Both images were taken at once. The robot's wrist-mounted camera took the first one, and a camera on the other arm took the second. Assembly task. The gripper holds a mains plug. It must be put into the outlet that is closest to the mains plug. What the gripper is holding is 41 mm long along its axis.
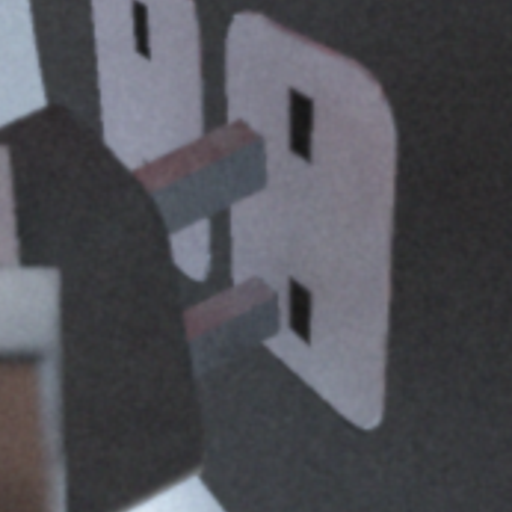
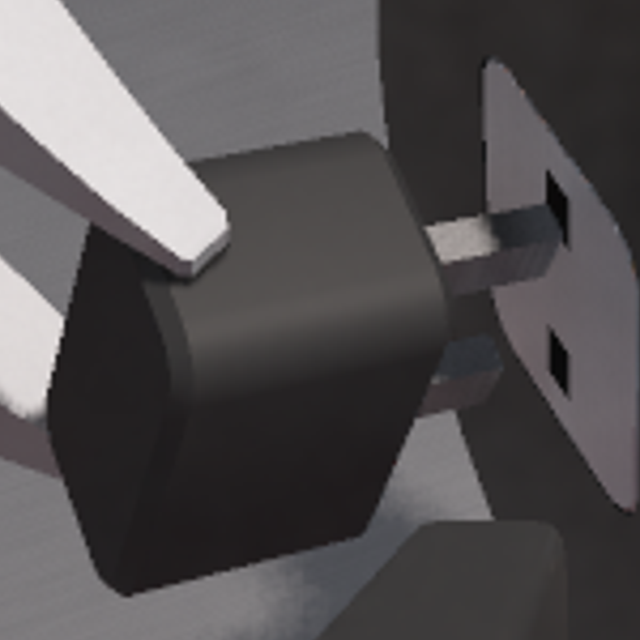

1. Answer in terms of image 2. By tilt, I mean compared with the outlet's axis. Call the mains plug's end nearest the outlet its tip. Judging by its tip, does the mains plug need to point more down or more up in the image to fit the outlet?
up
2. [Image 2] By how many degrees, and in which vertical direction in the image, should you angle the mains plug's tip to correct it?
8° up
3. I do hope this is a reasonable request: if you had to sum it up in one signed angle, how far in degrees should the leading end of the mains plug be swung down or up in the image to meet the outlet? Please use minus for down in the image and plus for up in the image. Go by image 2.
+8°
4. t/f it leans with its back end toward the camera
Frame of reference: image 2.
true
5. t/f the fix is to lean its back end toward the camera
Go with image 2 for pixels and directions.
false
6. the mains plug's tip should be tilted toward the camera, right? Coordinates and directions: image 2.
yes
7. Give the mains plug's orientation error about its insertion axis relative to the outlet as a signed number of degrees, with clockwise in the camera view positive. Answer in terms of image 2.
13°
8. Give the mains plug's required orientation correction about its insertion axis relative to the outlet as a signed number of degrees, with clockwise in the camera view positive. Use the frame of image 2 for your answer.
-13°
